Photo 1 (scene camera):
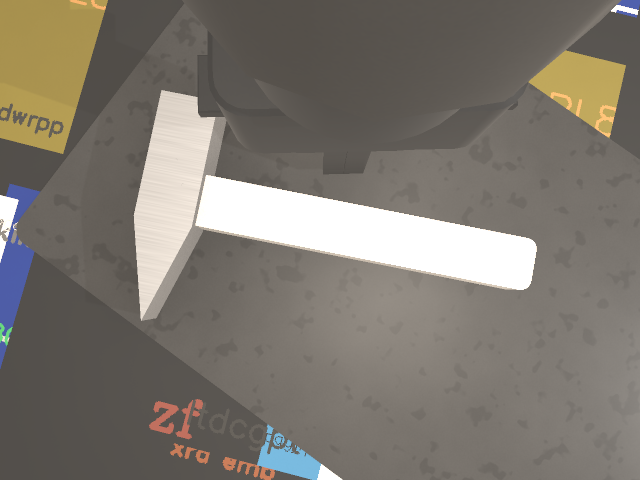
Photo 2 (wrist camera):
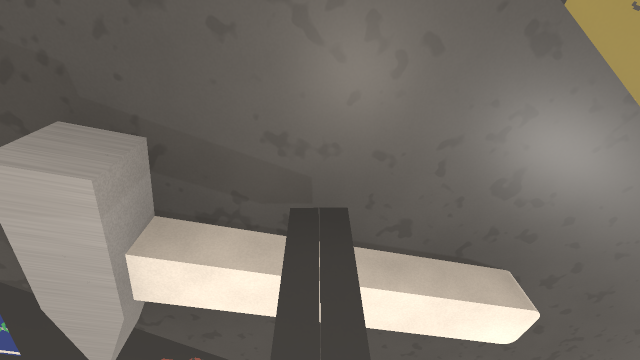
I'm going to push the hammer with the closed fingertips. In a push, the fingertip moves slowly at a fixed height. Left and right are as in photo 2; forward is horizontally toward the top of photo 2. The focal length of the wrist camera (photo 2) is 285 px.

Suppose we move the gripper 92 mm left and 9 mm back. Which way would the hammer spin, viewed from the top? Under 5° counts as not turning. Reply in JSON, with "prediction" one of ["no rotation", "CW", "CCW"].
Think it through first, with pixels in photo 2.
The push goes from (319, 220) to (77, 240).
In photo 2, it goes mostly left.
The center of mass is at (124, 254). Projected to the push's height, it's at (127, 251).
The push's line passes above the center of mass.
Pushing left, above the center of mass, turns it counterclockwise.
Answer: {"prediction": "CCW"}

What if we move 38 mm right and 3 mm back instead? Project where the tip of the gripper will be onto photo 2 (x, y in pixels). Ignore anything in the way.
(420, 226)
